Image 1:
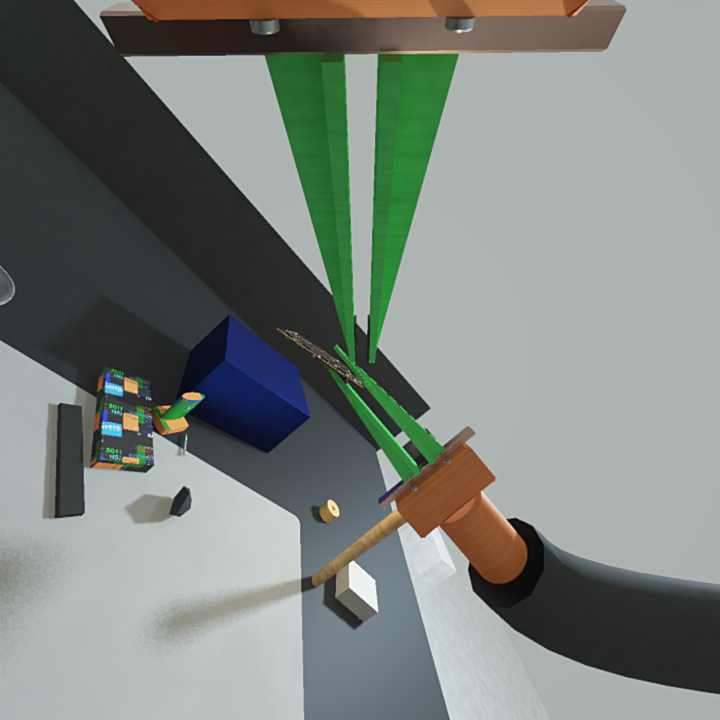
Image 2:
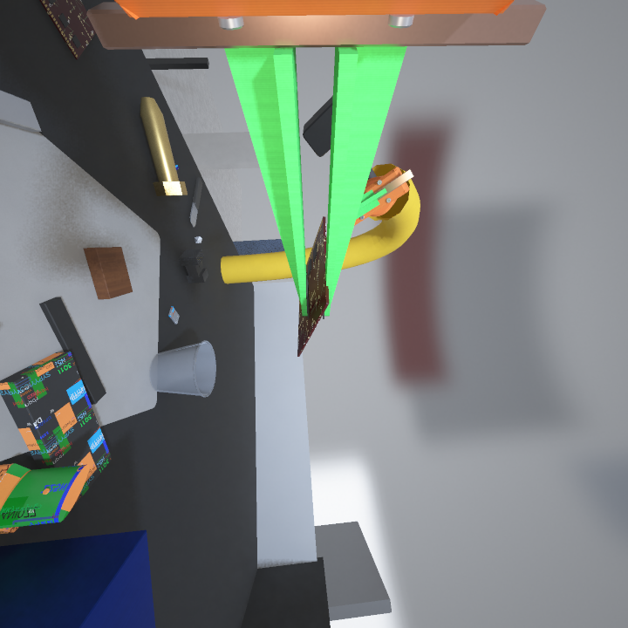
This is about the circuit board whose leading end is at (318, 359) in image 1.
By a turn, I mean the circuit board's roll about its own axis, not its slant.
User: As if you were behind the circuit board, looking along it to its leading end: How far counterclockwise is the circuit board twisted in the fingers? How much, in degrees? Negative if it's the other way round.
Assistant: -15
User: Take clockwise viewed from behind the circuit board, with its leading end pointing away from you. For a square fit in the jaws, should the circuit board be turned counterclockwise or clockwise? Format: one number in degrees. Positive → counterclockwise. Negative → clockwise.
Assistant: 15
